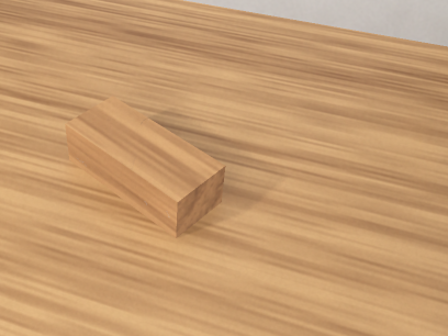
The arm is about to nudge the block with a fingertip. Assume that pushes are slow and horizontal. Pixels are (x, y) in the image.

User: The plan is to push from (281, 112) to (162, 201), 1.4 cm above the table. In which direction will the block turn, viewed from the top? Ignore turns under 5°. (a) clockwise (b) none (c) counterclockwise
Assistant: a
